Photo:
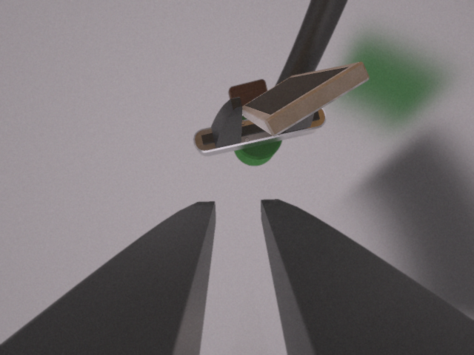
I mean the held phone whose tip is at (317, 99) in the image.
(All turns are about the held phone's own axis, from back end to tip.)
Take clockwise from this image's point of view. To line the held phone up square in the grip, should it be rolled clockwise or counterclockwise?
clockwise
